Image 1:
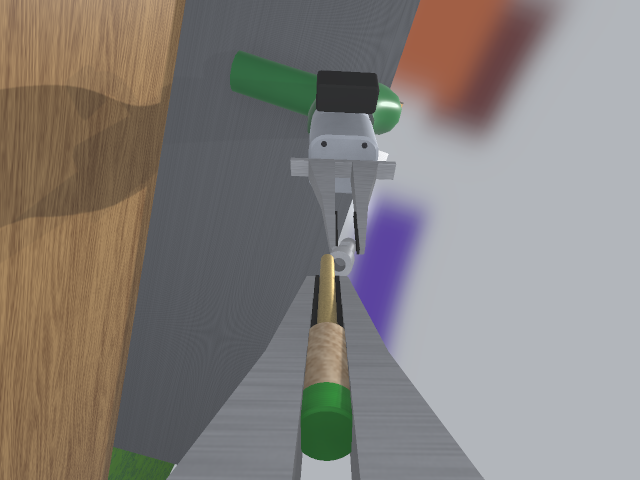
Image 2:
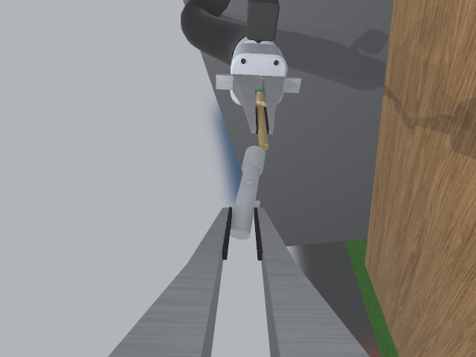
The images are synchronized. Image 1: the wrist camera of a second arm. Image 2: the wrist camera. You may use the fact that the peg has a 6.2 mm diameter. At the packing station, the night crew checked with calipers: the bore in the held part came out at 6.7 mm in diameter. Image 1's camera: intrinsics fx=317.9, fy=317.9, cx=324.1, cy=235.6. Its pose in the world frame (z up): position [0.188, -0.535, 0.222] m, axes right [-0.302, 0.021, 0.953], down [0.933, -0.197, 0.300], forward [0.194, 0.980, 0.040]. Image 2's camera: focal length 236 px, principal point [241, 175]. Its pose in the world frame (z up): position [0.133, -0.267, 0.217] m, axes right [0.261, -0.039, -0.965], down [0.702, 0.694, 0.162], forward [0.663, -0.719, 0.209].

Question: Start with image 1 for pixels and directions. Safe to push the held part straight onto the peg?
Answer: Not yet. Swing the held part's back end 8° left and 10° to the near side, pivoting on its leading end. Move the held part 0.52 cm left and 0.35 cm to the near side. Then push it straight on.
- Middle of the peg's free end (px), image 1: [327, 260]
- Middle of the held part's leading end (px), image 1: [338, 264]
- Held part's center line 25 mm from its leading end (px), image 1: [343, 255]
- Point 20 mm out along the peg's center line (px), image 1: [327, 246]
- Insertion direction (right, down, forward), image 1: [-0.01, 0.28, -0.96]
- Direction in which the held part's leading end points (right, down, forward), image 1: [-0.15, 0.12, -0.98]
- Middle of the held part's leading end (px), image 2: [255, 153]
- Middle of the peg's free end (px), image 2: [263, 147]
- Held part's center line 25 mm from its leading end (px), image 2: [249, 181]
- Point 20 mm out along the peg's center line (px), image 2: [265, 165]
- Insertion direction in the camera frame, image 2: [0.03, -0.63, 0.78]
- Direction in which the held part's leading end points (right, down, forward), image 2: [0.17, -0.73, 0.66]
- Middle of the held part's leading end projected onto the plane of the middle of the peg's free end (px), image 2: [255, 151]
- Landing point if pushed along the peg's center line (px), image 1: [338, 266]
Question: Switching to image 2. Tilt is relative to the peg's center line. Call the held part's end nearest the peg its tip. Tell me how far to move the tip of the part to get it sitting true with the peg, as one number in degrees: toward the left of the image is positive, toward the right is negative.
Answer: 9°
